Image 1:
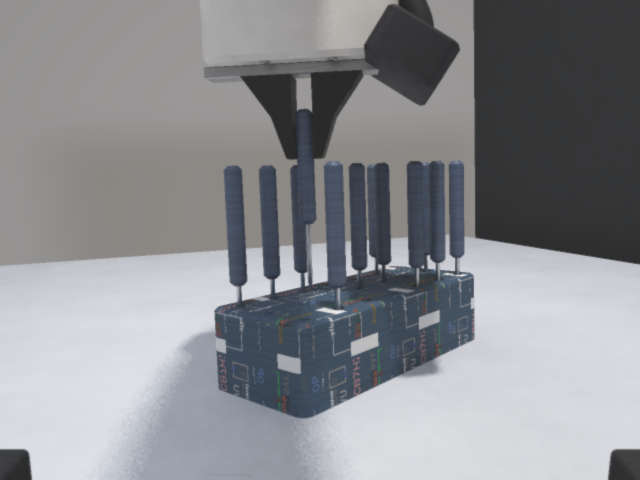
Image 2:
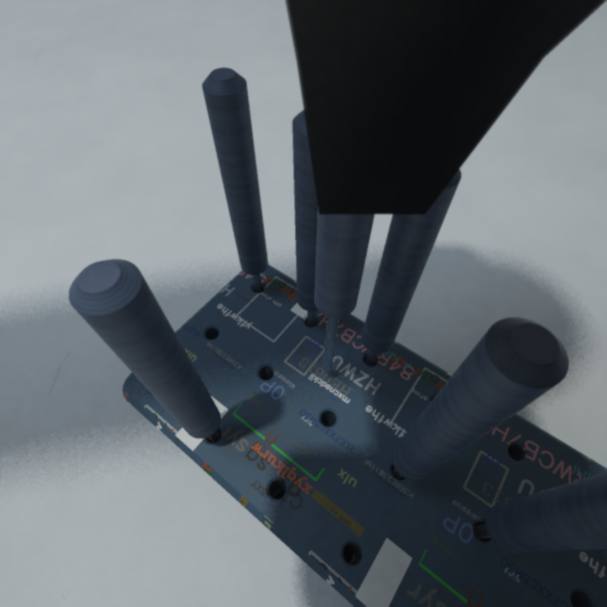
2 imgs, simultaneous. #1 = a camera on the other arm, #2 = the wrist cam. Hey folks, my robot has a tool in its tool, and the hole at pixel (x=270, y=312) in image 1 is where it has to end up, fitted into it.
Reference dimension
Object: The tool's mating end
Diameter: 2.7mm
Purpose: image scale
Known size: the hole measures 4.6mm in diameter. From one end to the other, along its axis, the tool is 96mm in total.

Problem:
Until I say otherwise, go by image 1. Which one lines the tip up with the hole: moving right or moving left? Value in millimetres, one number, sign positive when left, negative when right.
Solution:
20.9

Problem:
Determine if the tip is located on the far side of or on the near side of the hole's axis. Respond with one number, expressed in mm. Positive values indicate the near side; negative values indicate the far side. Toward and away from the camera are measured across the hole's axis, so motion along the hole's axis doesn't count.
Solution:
-33.9

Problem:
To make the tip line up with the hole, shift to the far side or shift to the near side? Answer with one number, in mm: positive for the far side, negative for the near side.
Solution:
-33.9
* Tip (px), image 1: (310, 288)
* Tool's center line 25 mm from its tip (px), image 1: (308, 243)
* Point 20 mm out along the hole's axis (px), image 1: (268, 271)
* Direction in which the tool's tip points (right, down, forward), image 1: [0.04, 0.99, 0.11]
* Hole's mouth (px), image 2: (211, 332)
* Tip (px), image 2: (326, 371)
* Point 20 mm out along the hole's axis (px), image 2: (197, 297)
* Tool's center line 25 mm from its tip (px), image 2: (332, 329)
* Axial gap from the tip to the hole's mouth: 3.8 mm
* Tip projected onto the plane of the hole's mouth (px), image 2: (326, 377)
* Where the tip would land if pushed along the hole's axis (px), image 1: (310, 295)

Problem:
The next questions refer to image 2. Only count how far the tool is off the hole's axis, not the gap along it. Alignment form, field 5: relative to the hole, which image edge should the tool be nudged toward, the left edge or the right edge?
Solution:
Left edge

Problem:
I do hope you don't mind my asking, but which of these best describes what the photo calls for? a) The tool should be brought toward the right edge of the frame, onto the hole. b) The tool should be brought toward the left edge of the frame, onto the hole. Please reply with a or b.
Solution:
b
